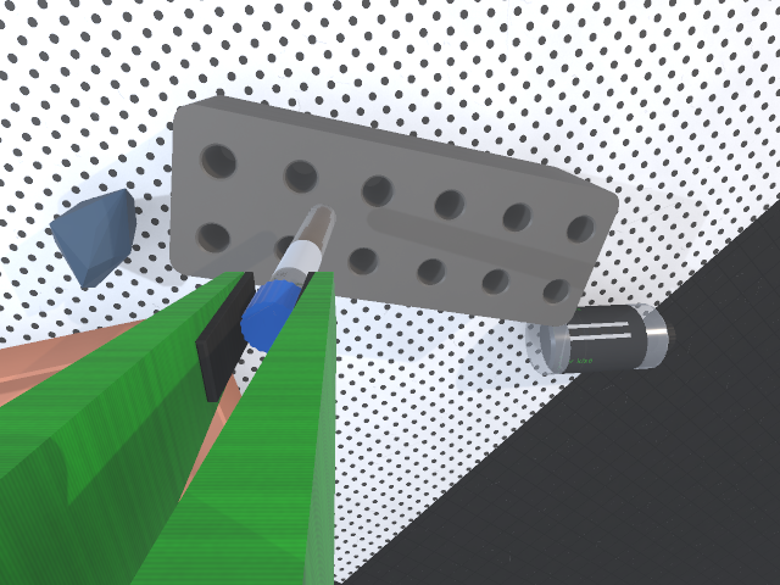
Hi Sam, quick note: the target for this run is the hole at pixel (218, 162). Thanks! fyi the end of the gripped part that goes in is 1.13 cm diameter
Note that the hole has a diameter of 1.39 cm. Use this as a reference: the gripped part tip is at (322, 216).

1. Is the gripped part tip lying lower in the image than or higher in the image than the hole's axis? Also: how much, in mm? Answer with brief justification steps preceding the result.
Leading end at (322, 216), hole at (218, 162)
Gap along the axis ≈ 18.5 mm
Pushed straight in, it lands at (322, 204)
Its miss has a component of 45.1 px down in the image
Scale that way ≈ 2.31 px/mm
Offset = 45.1 / 2.31 = 19.5 mm
Answer: 19.5 mm lower

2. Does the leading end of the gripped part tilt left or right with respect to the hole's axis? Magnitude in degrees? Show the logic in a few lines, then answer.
Leading end at (322, 216)
50 mm back along its center line: (302, 260)
If it were straight, that would be at (322, 262)
The difference has a component of 20.1 px left
At about 3.17 px/mm, that's 20.1 / 3.17 = 6.3 mm
Its back end leans asin(6.3 / 50) = 7° that way, so its leading end points right
Answer: 7° right

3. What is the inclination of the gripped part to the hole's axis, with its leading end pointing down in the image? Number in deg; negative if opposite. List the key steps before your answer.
Leading end at (322, 216)
50 mm back along its center line: (302, 260)
If it were straight, that would be at (322, 262)
The difference has a component of 2.2 px up in the image
At about 2.92 px/mm, that's 2.2 / 2.92 = 0.8 mm
Its back end leans asin(0.8 / 50) = 1° that way, so its leading end points down in the image
Answer: +1

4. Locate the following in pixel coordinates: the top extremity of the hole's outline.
(216, 145)

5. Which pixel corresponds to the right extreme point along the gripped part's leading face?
(334, 216)

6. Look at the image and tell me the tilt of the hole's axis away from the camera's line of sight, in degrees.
16

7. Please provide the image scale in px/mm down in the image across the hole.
2.5

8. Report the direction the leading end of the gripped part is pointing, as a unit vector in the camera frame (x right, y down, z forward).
[0.00, -0.42, 0.91]

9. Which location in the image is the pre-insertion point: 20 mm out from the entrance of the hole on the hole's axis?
(208, 172)
